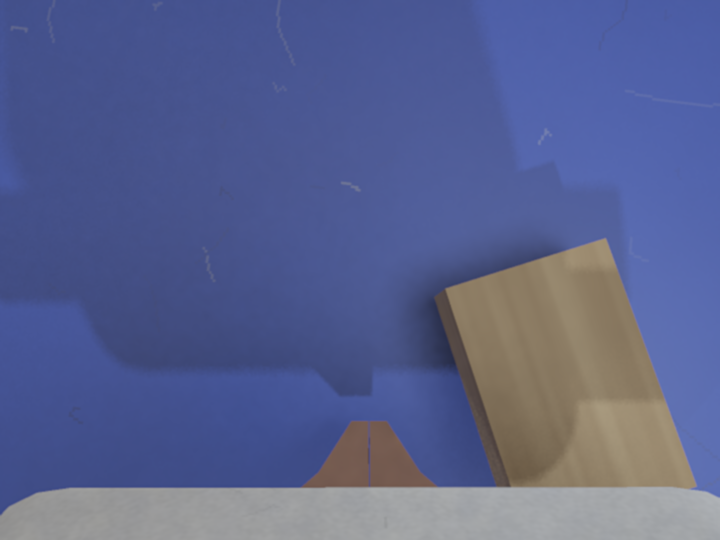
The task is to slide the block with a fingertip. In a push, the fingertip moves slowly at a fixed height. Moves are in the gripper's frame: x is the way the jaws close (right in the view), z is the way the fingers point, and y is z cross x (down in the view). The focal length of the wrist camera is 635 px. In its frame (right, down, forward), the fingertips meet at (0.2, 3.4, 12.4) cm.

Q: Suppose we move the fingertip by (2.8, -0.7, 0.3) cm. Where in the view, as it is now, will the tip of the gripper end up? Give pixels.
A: (513, 401)

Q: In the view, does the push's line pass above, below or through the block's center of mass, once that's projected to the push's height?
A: Through it

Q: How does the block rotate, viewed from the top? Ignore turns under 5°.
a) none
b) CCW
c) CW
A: a
